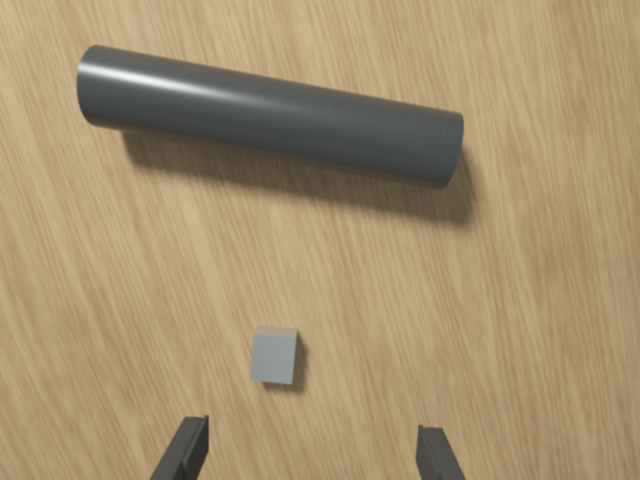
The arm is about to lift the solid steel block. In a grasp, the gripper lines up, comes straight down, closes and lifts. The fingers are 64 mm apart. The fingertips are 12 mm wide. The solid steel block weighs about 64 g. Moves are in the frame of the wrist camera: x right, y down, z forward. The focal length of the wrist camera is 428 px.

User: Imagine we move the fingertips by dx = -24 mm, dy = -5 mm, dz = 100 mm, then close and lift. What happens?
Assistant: It's held firmly, and lifts cleanly.

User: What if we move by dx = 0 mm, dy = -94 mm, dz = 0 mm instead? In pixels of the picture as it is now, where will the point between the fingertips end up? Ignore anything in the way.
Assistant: [312, 133]
